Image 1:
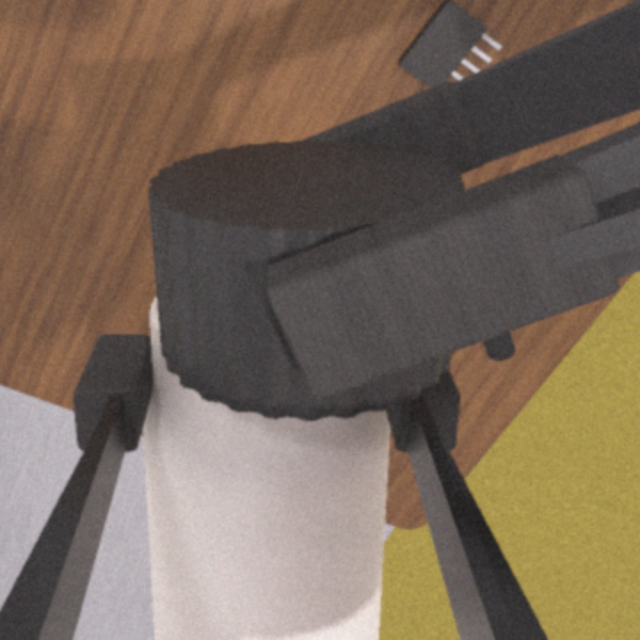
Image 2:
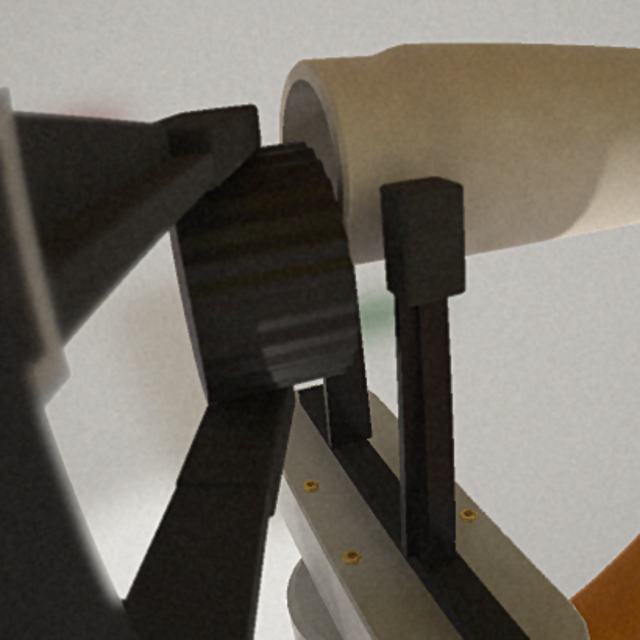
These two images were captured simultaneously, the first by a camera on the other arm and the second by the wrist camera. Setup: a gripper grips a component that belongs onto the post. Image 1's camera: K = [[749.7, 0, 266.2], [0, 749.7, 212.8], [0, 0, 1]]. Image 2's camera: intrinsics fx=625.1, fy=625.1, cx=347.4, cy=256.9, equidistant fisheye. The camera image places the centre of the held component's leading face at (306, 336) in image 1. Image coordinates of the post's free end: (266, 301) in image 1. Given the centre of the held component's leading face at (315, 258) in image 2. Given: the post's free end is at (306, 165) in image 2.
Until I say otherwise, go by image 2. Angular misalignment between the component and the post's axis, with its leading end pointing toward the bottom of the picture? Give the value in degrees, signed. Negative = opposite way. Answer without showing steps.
-1
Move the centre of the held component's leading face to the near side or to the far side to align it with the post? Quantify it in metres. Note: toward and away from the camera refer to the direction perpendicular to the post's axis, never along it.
Far side, 0.0023 m
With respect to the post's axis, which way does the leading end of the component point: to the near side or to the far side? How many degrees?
Near side, 2°
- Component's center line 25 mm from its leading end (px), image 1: (304, 202)
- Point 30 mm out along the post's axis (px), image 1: (266, 156)
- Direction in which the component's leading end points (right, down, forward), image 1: [0.03, 0.95, 0.32]
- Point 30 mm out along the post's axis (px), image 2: (171, 183)
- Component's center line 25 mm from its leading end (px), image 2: (202, 280)
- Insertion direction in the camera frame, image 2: [0.93, -0.16, 0.33]
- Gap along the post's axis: 0.0016 m
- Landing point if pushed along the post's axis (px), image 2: (322, 257)
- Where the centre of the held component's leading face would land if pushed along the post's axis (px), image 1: (306, 344)
